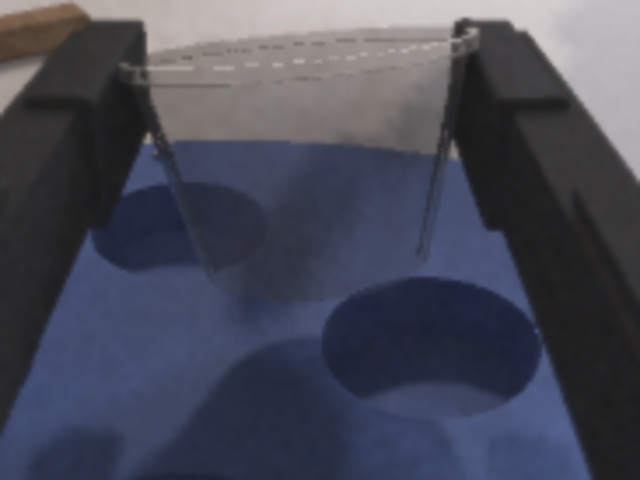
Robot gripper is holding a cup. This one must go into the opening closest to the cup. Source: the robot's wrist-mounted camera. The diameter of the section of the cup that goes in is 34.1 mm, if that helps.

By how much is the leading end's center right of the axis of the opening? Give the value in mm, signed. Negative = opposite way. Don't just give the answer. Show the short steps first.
Leading end at [316, 258], opening at [431, 341]
Gap along the axis ≈ 17.2 mm
Pushed straight in, it lands at [316, 342]
Its miss has a component of 115.2 px left
Scale that way ≈ 6.12 px/mm
Offset = 115.2 / 6.12 = 18.8 mm
So: -18.8
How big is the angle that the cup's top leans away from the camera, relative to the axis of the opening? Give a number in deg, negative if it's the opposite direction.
14
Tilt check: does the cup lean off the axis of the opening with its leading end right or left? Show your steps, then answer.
Leading end at [316, 258]
30 mm back along its center line: [298, 62]
If it were straight, that would be at [317, 74]
The difference has a component of 23.6 px left
At about 7.08 px/mm, that's 23.6 / 7.08 = 3.3 mm
Its top leans asin(3.3 / 30) = 6° that way, so its leading end points right
So: right
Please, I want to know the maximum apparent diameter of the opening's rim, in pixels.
221
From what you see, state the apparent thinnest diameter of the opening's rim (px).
141
